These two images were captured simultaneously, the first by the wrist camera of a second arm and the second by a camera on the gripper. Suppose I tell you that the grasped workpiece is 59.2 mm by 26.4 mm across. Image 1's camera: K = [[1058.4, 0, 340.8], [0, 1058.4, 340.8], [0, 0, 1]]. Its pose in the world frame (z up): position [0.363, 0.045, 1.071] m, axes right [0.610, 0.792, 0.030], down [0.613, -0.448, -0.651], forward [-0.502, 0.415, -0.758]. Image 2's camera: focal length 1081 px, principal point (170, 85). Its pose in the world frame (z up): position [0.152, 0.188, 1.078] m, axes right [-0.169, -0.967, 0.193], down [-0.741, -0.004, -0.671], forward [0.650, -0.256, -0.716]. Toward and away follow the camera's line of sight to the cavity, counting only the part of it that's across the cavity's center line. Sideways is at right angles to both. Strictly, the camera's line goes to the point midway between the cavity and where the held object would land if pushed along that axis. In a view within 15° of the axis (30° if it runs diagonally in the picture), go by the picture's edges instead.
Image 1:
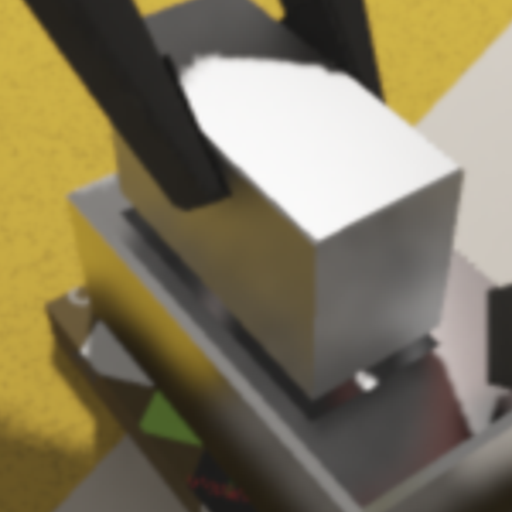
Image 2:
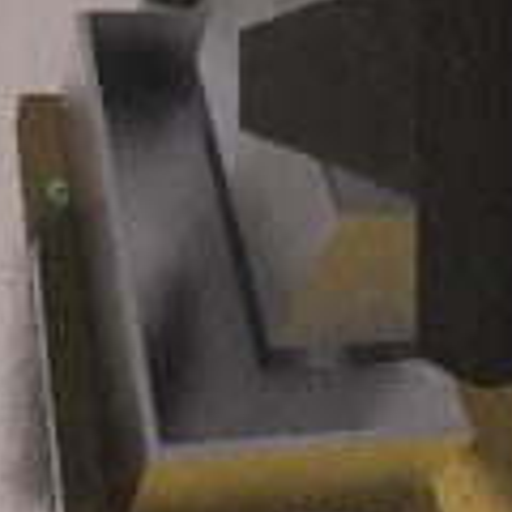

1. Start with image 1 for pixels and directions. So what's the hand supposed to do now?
It's lined up and straight, so slide it straight in.
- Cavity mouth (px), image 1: (272, 275)
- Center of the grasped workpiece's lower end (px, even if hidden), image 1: (272, 258)
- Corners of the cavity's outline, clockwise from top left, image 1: (119, 212), (241, 157), (441, 344), (311, 422)
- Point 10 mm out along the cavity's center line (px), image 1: (271, 234)
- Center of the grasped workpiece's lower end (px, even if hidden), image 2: (302, 190)
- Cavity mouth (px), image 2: (296, 206)
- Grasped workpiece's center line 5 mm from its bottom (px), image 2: (311, 172)
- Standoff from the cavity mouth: 4.3 mm
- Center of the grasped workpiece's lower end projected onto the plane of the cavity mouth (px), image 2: (295, 205)
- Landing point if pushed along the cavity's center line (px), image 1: (273, 275)
